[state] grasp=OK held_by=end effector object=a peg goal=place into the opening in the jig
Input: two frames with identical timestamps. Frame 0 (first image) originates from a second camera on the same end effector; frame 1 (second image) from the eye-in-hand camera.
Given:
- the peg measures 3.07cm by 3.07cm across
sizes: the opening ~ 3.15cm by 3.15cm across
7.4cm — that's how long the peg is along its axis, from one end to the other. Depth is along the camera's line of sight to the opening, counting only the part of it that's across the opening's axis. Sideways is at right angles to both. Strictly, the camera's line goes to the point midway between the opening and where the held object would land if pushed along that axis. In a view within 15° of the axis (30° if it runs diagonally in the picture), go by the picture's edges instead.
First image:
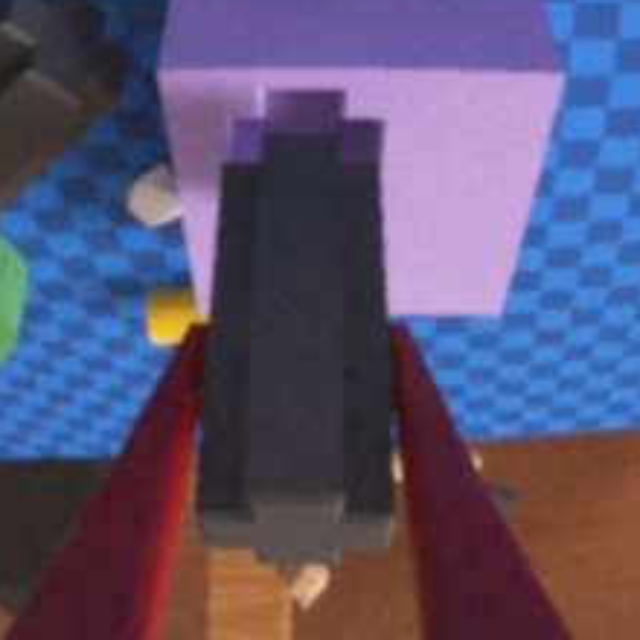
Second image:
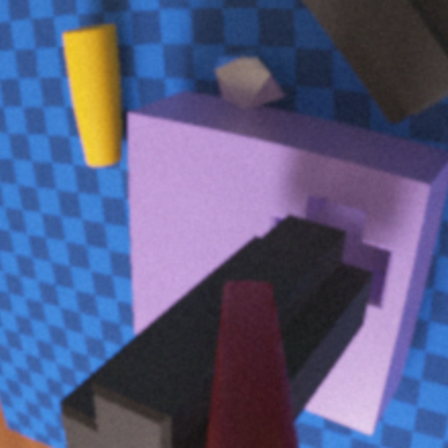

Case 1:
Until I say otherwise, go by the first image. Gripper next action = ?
It's lined up and straight, so guide it straight in.

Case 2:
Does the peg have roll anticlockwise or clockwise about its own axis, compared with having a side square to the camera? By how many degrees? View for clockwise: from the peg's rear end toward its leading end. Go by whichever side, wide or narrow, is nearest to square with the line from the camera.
Anticlockwise, 1 degree
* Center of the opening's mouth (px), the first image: (302, 148)
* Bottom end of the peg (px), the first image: (301, 183)
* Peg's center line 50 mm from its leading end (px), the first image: (297, 405)
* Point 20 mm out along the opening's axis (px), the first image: (301, 222)
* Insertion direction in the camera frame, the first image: [0.00, -0.83, 0.56]
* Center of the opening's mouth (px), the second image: (326, 260)
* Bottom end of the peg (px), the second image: (311, 277)
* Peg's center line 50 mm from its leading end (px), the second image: (204, 392)
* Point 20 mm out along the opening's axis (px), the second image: (294, 296)
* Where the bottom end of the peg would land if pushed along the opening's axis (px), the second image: (326, 260)
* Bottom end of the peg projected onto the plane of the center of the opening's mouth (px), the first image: (302, 148)
